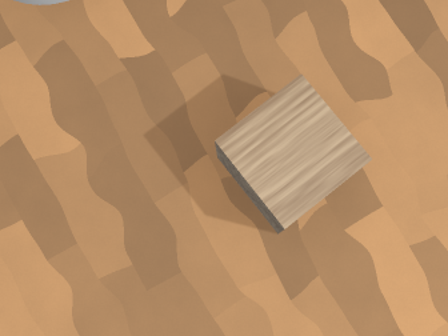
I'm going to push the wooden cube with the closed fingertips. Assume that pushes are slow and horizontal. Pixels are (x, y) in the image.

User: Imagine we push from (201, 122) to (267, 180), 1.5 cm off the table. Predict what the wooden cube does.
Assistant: It slides, and turns counterclockwise by about 35° (seen from above).
